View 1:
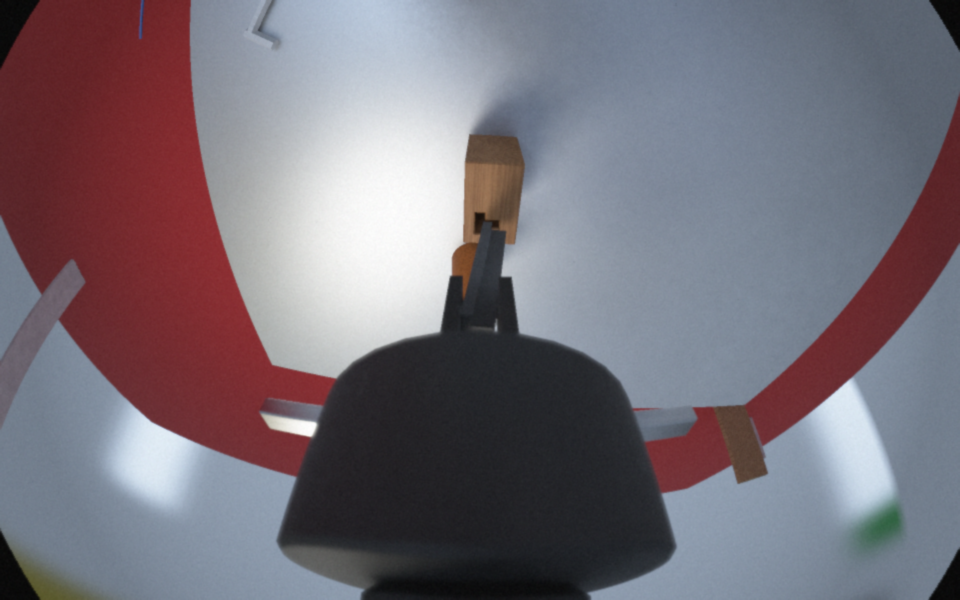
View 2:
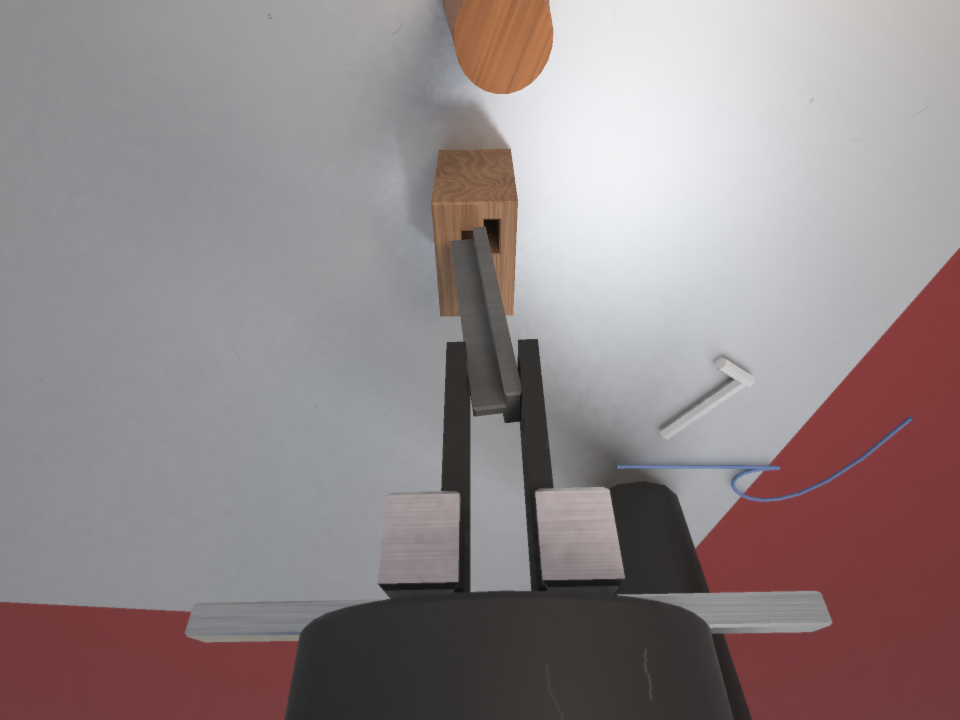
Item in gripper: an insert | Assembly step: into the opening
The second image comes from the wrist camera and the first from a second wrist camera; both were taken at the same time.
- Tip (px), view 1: (494, 232)
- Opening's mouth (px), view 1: (487, 224)
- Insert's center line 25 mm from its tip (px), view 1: (490, 256)
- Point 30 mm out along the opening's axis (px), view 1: (487, 256)
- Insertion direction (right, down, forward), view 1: [0.00, -0.70, 0.72]
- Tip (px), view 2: (468, 242)
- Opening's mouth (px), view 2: (480, 237)
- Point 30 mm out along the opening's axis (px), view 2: (480, 284)
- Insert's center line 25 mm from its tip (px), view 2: (476, 287)
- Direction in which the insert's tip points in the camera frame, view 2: [-0.11, -0.73, 0.68]
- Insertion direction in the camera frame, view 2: [0.00, -0.67, 0.74]
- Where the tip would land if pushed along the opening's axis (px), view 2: (468, 234)
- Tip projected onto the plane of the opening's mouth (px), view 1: (494, 226)

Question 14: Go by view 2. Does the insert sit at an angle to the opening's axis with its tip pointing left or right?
Left

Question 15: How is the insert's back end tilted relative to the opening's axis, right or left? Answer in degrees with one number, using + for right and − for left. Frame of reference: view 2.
6

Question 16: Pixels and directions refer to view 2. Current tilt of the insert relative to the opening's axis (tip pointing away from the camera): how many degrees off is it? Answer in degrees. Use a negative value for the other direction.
-5

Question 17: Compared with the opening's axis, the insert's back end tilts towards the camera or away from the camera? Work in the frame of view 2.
Away

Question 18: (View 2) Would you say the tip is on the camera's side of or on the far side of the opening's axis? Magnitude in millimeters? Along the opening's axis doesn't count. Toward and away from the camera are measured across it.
1.3 mm to the camera's side

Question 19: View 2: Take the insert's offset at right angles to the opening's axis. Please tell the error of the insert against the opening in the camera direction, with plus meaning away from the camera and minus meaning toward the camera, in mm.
-1.3 mm
